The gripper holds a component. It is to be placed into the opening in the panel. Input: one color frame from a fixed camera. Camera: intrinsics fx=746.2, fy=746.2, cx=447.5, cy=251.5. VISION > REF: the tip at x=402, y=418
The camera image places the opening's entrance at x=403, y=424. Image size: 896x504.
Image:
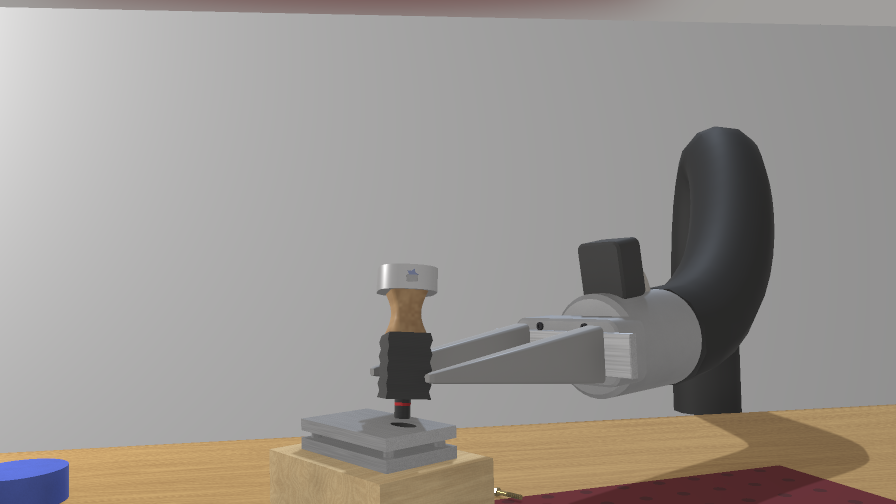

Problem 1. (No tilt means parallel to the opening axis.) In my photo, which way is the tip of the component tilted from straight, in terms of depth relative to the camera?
Toward the camera
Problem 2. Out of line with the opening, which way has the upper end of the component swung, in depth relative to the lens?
Away from the lens
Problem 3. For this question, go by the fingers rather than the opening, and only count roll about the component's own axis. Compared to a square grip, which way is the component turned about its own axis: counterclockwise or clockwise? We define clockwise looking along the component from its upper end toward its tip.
clockwise
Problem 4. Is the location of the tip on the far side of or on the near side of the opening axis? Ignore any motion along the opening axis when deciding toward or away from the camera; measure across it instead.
far side
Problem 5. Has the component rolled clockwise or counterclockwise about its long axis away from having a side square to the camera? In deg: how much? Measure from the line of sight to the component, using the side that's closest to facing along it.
counterclockwise, 8 degrees
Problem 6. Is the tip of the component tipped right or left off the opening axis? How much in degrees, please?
left, 4 degrees
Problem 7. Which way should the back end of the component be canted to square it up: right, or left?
It should be canted left.
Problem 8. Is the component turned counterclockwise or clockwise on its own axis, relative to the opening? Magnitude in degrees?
clockwise, 29 degrees
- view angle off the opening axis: 80 degrees
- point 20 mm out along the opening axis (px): x=402, y=381
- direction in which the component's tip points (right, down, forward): [-0.03, 0.98, -0.18]
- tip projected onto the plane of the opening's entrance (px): x=402, y=421
